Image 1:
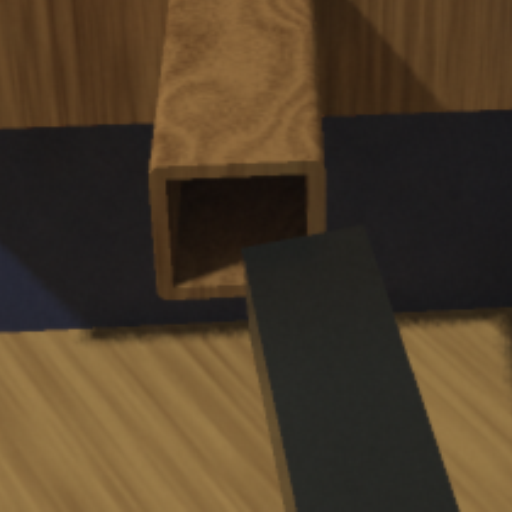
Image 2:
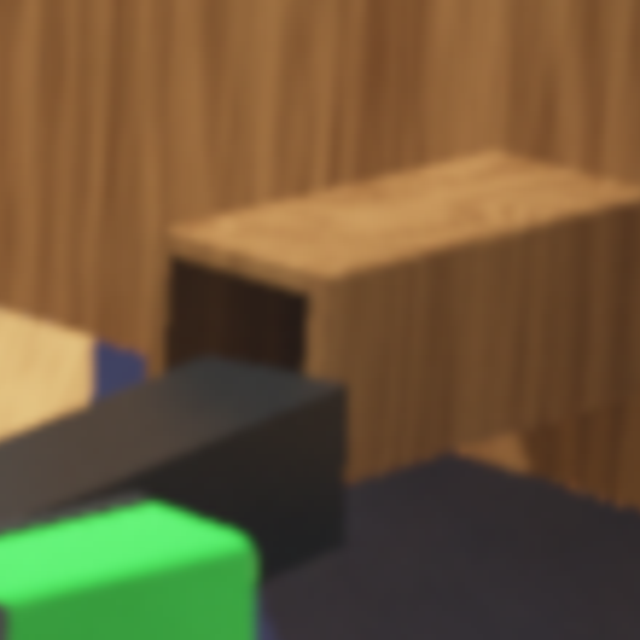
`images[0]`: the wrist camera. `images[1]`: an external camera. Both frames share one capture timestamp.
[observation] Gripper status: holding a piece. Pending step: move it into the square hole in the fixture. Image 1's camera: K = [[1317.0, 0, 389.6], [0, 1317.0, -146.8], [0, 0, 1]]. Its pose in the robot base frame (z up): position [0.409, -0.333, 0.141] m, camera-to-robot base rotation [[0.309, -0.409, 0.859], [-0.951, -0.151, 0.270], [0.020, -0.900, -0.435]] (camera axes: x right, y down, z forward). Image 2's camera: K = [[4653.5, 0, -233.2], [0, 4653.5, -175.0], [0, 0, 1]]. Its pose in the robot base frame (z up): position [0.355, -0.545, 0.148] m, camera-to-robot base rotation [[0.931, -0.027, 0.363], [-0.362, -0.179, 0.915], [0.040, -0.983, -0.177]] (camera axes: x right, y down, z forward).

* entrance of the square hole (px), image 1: (239, 231)
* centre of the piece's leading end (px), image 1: (306, 283)
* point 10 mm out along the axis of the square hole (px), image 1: (237, 322)
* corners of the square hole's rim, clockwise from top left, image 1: (165, 179), (308, 173), (309, 281), (172, 287)
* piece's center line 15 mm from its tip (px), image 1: (344, 428)
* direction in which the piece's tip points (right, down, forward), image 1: [-0.24, -0.42, 0.87]
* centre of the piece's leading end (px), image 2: (275, 450)
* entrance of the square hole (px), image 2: (233, 361)
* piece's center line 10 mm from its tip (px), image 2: (189, 486)
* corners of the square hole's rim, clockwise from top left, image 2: (168, 252), (311, 293), (300, 474), (158, 428)
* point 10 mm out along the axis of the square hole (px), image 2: (127, 390)
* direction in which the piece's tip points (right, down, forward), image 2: [0.60, -0.11, 0.79]
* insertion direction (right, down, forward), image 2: [0.72, -0.10, 0.69]
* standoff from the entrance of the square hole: 2.2 mm
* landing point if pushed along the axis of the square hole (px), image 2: (297, 443)
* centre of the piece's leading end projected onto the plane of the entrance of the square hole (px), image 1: (305, 264)

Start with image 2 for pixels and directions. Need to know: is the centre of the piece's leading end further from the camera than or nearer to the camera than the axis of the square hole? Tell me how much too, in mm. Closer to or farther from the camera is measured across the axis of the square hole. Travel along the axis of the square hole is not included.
3.2 mm nearer

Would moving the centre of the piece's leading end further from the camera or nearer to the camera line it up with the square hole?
further

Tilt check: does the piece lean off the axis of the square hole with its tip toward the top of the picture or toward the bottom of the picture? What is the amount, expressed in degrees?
4° up

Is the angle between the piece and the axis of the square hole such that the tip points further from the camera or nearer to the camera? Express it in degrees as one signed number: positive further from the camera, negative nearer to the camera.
8

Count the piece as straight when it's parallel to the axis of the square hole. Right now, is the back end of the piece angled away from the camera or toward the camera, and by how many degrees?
Toward the camera, 8 degrees

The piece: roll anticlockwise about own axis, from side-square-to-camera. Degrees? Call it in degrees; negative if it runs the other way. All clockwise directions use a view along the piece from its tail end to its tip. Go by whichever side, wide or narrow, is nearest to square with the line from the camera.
-29

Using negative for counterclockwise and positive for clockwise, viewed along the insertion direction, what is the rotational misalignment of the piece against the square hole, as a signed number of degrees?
-3°

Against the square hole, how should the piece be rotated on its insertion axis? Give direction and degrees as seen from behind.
Clockwise 3°

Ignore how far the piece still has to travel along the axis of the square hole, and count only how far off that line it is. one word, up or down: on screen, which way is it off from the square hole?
down
